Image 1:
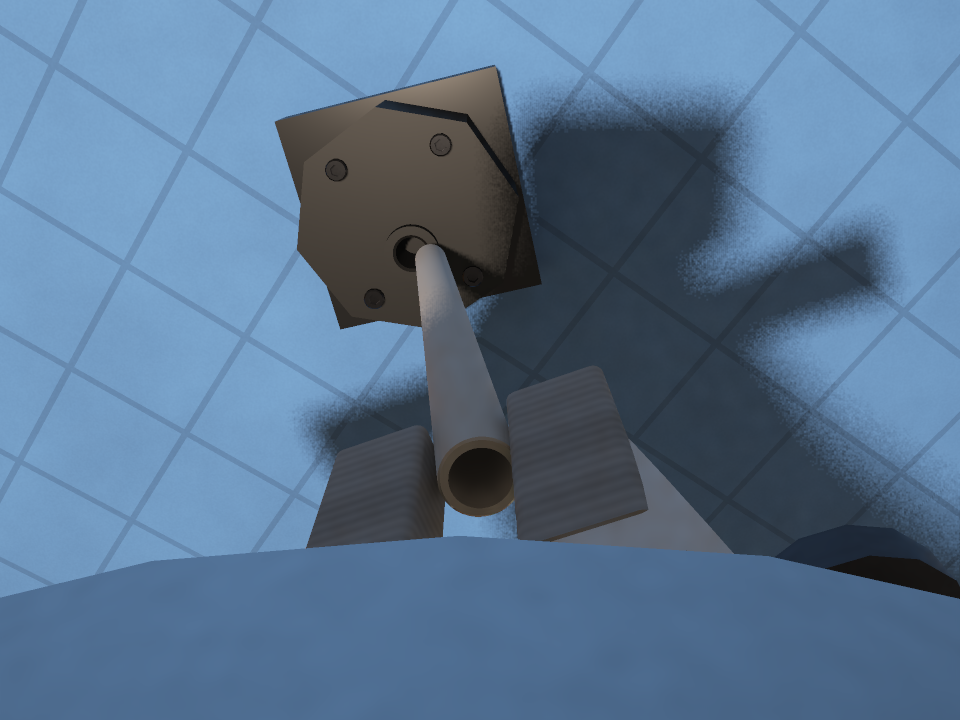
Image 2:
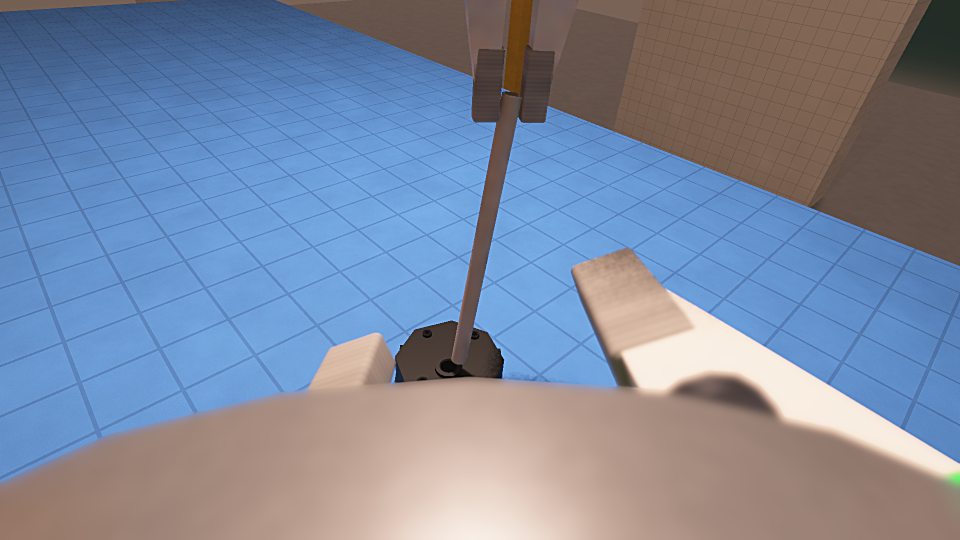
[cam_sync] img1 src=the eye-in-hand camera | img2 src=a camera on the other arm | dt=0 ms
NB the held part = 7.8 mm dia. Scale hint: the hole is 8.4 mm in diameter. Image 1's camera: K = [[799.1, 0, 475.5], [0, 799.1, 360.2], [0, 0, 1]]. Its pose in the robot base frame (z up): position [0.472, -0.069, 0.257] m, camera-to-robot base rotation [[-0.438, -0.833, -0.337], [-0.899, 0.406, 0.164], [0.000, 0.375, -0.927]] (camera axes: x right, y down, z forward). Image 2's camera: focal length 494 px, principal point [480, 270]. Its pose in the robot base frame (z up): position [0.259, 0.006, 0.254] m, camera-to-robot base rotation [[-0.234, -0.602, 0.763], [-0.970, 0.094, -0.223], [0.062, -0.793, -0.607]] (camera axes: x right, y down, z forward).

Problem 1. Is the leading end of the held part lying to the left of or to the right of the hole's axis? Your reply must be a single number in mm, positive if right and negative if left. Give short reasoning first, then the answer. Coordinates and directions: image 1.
Tip at [430, 259], hole at [411, 253]
Gap along the axis ≈ 6.3 mm
Pushed straight in, it lands at [431, 253]
Its miss has a component of 20.4 px right
Scale that way ≈ 3.85 px/mm
Offset = 20.4 / 3.85 = 5.3 mm
Answer: 5.3
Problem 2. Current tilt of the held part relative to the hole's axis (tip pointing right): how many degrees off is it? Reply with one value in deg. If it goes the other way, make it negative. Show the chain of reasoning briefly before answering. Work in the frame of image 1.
Tip at [430, 259]
50 mm back along its center line: [439, 297]
If it were straight, that would be at [417, 325]
The difference has a component of 22.7 px right
At about 5.17 px/mm, that's 22.7 / 5.17 = 4.4 mm
Its tail end leans asin(4.4 / 50) = 5° that way, so its tip points left
Answer: -5
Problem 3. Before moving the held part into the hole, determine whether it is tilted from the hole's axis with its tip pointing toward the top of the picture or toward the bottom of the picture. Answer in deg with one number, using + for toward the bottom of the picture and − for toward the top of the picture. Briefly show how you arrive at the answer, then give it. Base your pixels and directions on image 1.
Tip at [430, 259]
50 mm back along its center line: [439, 297]
If it were straight, that would be at [417, 325]
The difference has a component of 27.6 px toward the top of the picture
At about 4.91 px/mm, that's 27.6 / 4.91 = 5.6 mm
Its tail end leans asin(5.6 / 50) = 6° that way, so its tip points toward the bottom of the picture
Answer: 6
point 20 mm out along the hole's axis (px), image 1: [405, 274]
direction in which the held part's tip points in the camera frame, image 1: [-0.09, -0.27, 0.96]
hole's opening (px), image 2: [448, 365]
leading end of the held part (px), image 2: [458, 359]
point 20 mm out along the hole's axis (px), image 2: [449, 338]
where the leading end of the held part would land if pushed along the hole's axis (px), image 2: [458, 367]
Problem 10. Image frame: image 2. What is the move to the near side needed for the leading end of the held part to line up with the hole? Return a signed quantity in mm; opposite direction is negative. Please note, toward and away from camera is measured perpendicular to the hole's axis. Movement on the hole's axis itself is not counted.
-1.1
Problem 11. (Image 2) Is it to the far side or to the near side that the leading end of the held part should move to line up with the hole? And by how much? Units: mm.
far side, 1.1 mm
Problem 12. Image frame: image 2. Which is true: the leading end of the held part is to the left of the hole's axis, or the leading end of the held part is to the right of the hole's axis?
right
